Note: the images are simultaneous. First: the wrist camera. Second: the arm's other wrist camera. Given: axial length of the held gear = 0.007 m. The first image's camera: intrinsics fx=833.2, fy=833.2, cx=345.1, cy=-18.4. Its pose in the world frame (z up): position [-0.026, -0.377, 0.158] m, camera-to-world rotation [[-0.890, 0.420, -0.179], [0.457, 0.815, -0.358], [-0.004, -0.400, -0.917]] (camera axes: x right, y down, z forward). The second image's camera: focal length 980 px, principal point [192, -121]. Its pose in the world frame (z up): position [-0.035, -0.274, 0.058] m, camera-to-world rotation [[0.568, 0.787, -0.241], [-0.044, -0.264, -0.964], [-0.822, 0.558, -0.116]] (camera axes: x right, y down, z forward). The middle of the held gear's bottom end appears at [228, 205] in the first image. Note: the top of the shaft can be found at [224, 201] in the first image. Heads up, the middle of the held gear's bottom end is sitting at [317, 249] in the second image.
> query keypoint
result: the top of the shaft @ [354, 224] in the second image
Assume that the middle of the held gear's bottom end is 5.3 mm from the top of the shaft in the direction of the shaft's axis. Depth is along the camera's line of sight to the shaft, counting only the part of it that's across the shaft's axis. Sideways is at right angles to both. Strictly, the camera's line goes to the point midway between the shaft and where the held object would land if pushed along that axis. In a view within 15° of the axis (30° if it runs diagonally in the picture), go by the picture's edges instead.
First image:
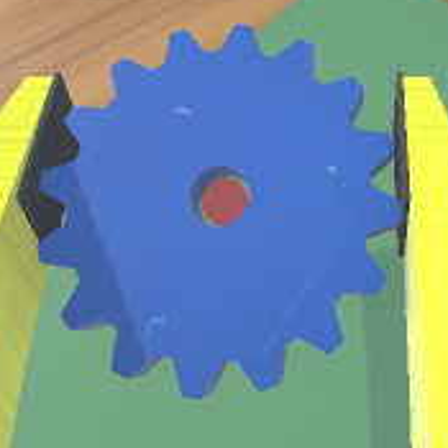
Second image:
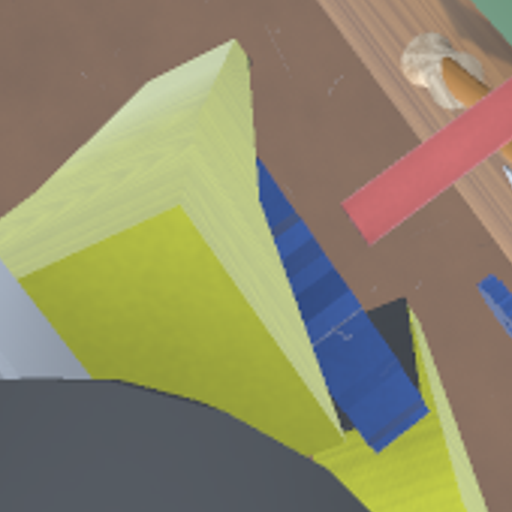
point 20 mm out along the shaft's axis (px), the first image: [198, 170]
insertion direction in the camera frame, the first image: [0.00, 0.40, 0.92]
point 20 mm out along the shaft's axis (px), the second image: [217, 326]
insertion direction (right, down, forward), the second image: [0.82, -0.56, 0.12]
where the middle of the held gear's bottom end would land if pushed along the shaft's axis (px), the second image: [353, 222]
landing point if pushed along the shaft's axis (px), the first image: [233, 211]
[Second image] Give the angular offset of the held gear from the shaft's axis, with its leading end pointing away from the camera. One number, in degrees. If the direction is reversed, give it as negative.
1
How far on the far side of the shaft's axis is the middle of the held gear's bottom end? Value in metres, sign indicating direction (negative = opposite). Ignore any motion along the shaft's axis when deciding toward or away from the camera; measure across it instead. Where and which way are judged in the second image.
-0.002
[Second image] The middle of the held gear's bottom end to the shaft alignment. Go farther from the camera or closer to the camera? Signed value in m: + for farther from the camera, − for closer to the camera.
0.002
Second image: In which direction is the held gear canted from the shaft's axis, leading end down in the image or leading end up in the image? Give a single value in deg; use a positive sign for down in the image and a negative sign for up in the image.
0
